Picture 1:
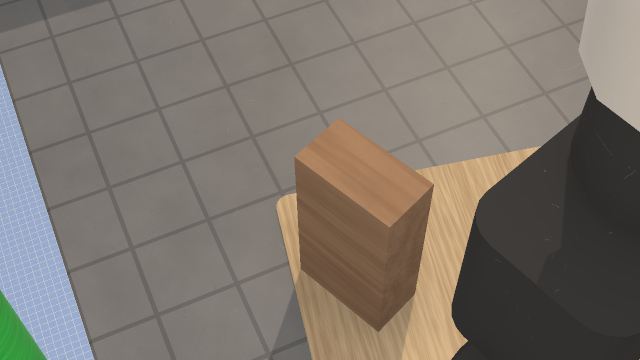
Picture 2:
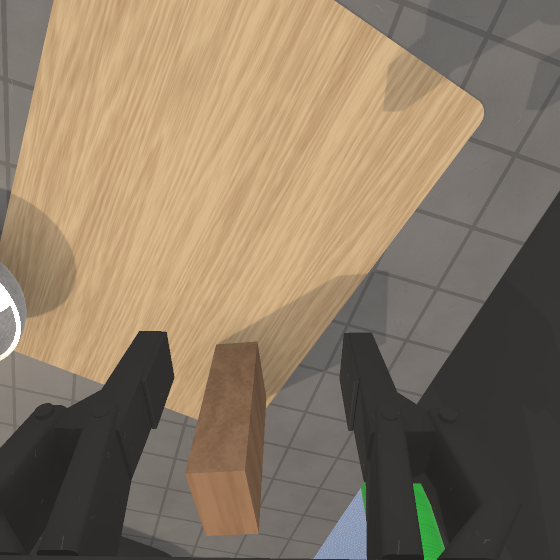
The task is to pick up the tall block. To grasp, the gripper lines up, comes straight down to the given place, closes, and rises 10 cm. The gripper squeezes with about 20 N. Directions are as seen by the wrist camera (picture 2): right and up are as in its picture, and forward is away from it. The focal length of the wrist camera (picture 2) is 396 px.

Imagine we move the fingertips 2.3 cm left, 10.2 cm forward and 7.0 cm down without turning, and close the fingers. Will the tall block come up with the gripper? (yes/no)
yes
